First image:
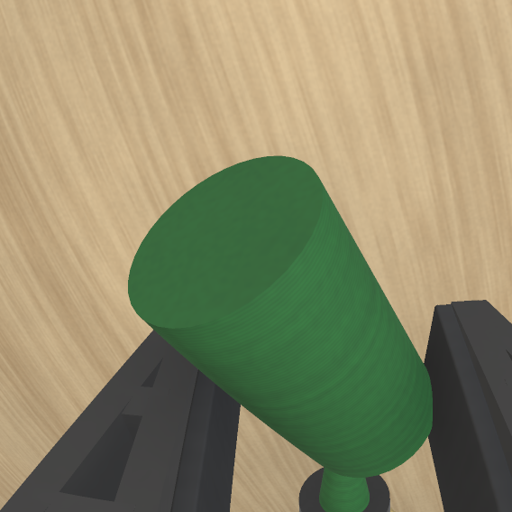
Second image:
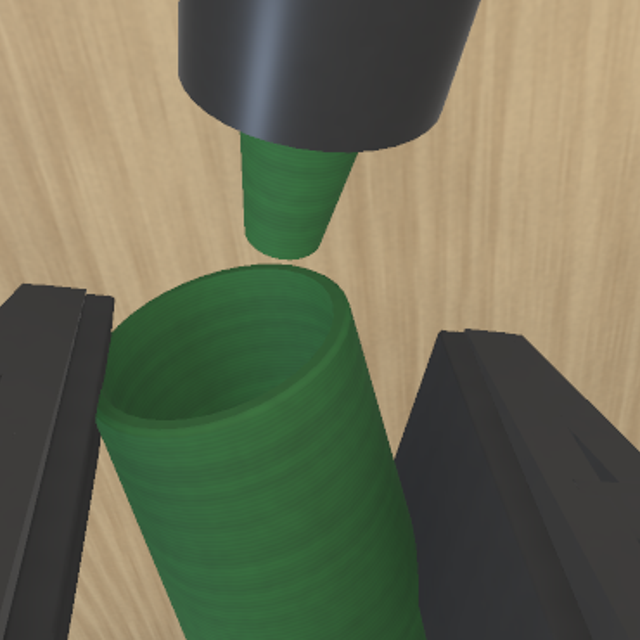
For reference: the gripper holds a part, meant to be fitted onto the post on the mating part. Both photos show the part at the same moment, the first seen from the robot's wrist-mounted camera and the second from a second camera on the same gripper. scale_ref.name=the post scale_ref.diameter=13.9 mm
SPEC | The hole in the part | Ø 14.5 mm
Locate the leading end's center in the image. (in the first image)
(367, 411)
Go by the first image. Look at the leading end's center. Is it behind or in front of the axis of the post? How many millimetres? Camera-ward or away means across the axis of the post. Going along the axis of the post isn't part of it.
behind, 0.3 mm
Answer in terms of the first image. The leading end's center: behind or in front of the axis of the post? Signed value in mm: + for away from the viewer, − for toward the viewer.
0.3
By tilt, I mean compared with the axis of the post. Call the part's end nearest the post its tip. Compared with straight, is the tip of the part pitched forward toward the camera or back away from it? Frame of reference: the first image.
The tip is pitched back away from the camera.
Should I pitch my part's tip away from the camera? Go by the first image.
No.
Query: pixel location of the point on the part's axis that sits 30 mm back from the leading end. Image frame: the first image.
(224, 240)
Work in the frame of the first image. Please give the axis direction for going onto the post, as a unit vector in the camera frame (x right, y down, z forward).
[0.05, 0.93, 0.36]
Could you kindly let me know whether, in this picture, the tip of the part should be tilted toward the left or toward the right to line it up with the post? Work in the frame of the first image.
The tip should be tilted toward the left.
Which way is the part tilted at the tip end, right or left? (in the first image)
Right
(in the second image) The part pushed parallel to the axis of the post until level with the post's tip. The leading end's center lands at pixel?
(228, 228)
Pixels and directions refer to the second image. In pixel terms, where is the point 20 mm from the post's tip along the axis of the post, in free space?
(243, 458)
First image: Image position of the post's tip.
(343, 456)
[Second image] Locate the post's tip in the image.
(282, 233)
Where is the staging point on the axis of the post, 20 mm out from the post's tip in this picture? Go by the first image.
(338, 334)
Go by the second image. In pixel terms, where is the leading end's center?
(215, 334)
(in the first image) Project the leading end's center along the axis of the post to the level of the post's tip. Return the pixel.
(366, 454)
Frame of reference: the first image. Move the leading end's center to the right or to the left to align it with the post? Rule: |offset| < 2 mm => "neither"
left
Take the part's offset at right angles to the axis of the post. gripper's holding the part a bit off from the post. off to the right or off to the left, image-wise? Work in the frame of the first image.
to the right
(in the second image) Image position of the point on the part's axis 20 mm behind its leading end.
(302, 585)
